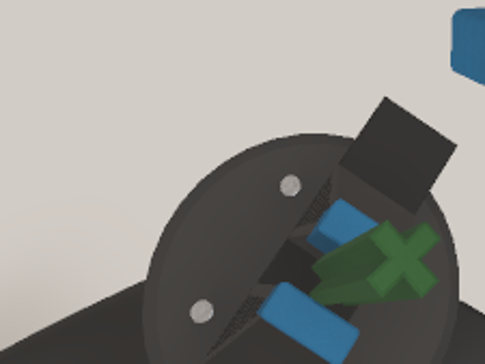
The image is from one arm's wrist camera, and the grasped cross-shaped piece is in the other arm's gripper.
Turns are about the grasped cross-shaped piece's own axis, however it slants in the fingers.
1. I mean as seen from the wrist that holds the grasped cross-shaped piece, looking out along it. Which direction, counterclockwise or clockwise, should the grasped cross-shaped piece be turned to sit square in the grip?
Clockwise
